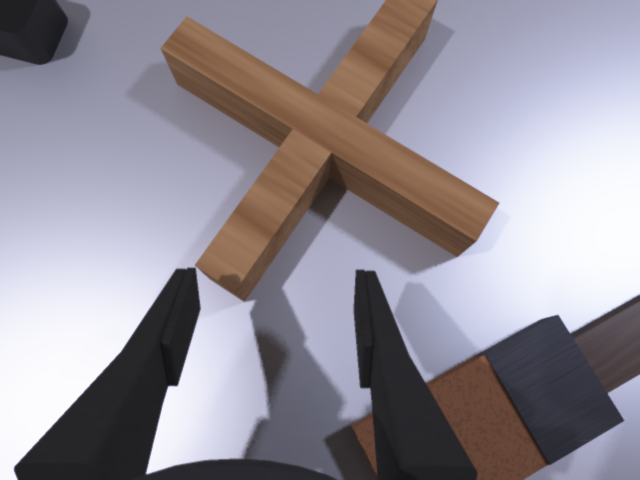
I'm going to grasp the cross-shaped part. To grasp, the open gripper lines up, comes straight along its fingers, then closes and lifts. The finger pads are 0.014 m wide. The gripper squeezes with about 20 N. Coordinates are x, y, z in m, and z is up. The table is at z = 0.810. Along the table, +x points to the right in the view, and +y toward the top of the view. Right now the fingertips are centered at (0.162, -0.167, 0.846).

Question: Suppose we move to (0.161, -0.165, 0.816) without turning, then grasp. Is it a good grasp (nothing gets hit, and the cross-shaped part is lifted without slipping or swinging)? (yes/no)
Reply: no
